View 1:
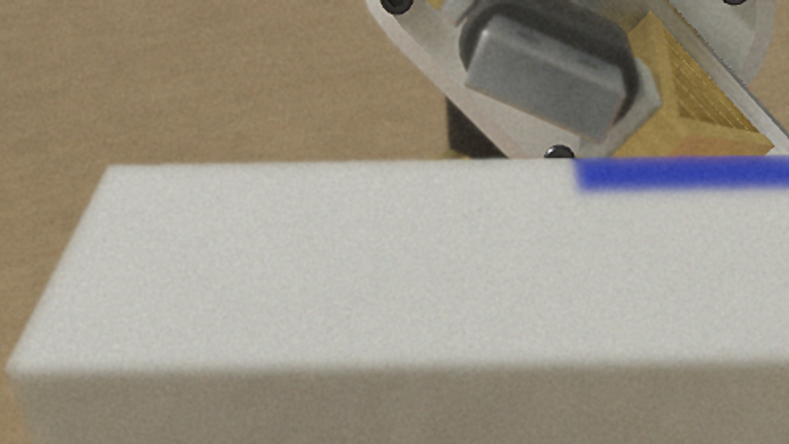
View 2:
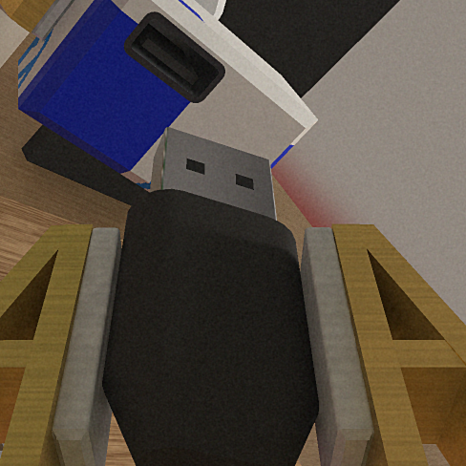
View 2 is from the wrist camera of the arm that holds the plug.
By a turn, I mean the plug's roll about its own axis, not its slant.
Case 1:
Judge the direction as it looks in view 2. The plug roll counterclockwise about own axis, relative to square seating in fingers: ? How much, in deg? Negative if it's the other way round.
-21
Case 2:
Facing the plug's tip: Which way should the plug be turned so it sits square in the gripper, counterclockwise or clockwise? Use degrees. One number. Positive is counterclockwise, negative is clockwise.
-21
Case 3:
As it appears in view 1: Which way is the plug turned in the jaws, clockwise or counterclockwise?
counterclockwise
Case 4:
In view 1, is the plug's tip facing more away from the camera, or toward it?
toward
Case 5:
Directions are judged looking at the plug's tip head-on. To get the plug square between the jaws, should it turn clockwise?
yes
